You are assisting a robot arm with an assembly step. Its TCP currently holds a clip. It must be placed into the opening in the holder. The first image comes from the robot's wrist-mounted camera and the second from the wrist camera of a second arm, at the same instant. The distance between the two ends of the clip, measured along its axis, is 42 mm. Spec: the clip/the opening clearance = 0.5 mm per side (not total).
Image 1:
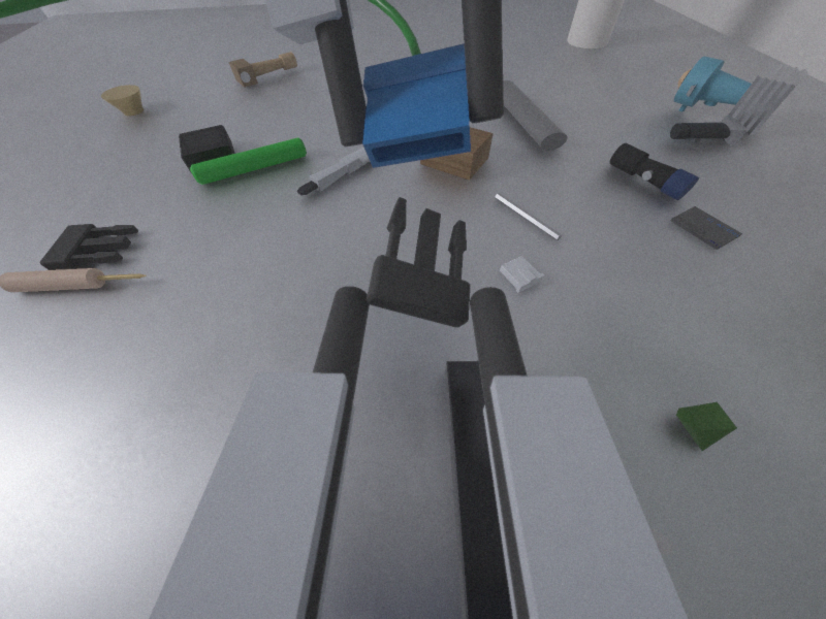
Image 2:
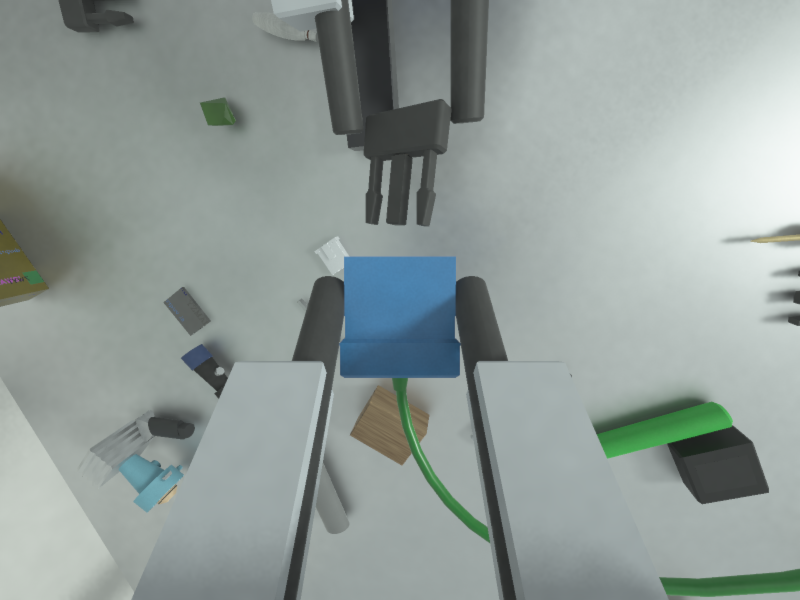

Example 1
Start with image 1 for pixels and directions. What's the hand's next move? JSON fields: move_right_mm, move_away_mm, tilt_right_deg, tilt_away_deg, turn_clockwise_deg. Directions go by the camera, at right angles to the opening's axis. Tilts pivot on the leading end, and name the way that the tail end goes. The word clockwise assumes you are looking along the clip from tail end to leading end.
{"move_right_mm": -5.0, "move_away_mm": -17.8, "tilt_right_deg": 6, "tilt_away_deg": 2, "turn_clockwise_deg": -34}
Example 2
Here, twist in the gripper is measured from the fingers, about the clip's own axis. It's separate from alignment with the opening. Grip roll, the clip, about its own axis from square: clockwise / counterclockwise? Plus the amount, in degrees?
23° clockwise
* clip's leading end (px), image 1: (430, 214)
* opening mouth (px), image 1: (417, 148)
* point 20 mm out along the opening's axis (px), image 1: (416, 194)
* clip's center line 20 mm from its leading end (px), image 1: (425, 258)
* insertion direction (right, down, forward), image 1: [0.02, -0.93, 0.36]
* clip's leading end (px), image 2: (396, 224)
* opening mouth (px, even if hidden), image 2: (399, 257)
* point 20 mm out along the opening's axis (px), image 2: (399, 196)
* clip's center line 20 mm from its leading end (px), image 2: (400, 171)
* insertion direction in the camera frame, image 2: [0.00, 1.00, 0.09]
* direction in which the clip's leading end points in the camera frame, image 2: [-0.10, 0.98, 0.14]
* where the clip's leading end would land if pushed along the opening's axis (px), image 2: (396, 259)
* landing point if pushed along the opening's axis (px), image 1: (430, 185)
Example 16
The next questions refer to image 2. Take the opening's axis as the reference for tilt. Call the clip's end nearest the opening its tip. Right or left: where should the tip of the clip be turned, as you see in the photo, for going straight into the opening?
right
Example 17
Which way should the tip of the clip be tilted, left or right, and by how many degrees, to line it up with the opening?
Right, 6 degrees
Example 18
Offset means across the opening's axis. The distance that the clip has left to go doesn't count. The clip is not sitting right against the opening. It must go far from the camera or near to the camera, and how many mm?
Near to the camera, by 18.4 mm.
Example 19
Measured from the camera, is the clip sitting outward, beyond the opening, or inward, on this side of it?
Outward
